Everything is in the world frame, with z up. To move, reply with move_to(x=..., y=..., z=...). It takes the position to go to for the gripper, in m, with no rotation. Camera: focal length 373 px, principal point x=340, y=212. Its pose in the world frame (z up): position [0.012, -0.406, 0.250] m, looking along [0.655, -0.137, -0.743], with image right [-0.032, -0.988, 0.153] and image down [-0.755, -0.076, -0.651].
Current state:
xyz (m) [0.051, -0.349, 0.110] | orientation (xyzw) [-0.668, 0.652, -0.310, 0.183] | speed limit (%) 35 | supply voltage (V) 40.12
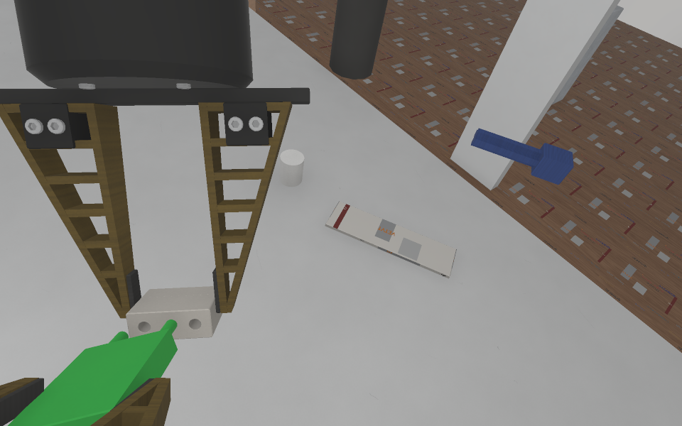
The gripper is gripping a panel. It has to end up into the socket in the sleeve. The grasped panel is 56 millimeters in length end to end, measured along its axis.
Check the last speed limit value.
35%
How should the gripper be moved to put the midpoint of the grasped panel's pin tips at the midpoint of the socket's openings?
move_to(x=0.053, y=-0.358, z=0.110)
